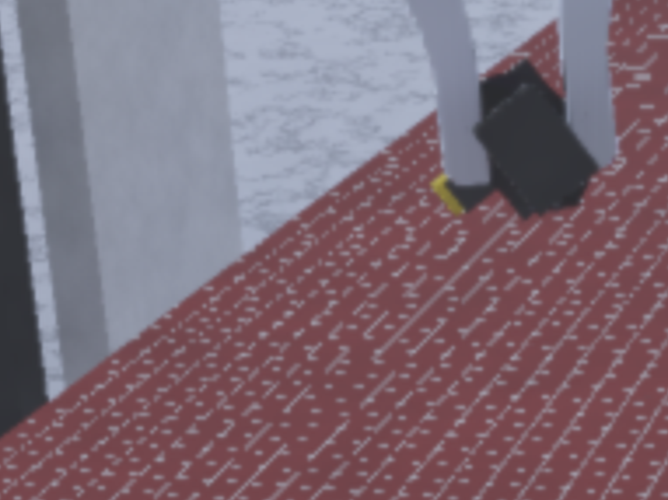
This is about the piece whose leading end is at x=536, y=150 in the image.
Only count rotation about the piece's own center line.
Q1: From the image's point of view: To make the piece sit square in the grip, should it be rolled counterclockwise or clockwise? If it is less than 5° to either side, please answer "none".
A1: clockwise

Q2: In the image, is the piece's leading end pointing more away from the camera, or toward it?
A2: toward

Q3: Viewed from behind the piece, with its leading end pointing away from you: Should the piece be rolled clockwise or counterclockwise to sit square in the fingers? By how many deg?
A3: 32° counterclockwise

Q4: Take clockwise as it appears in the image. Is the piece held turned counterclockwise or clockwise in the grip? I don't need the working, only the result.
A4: counterclockwise
